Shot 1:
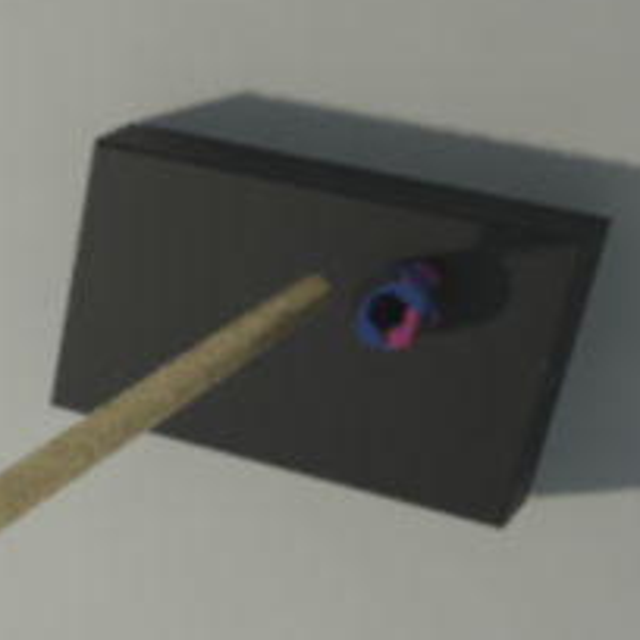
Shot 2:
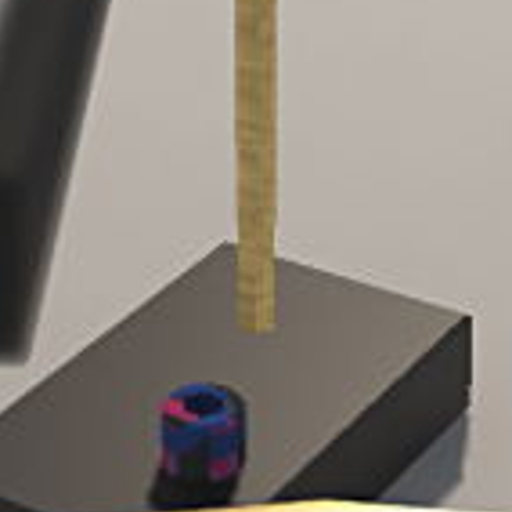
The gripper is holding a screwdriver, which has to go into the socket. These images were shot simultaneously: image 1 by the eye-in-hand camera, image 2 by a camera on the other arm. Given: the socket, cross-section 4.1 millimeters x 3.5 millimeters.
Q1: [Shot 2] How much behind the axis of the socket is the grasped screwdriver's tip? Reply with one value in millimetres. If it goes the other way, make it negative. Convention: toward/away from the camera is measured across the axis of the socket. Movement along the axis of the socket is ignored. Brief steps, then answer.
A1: Shot 2: tip at [256, 325], socket at [203, 403]
Shot 1: tip at [313, 292], socket at [387, 311]
Let g be the gap along the axis, d the offset away from shot 2's camera, and s the offset to the right in shot 2
s ≈ 4.7 mm
In shot 2 it looks 6.5 mm out along the axis: 0.85 g + 0.53 d - 0.01 s = 6.5
In shot 1 it looks 3.8 mm out along the axis: 0.36 g + 0.88 d - 0.31 s = 3.8
Solving: g = 5.3 mm, d = 3.8 mm
So: 3.8
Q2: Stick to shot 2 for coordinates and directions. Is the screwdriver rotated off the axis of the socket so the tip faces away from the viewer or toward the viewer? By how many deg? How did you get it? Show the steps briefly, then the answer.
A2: If it were straight, the screwdriver would be seen about 60° from end-on
It's seen about 61° from end-on
Its rear end leans 61 - 60 = 1° away from the viewer, so its tip points toward the viewer
So: 1 degree toward
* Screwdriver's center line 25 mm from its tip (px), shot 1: [209, 361]
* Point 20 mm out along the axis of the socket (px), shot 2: [200, 197]
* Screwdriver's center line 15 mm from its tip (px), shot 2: [256, 170]
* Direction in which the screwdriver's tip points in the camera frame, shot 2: [-0.01, 0.96, 0.29]
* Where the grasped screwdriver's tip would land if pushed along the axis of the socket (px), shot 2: [256, 379]
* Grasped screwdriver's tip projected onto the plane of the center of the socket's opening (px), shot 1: [332, 278]
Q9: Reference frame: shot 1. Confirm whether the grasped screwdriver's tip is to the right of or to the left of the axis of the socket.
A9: Left
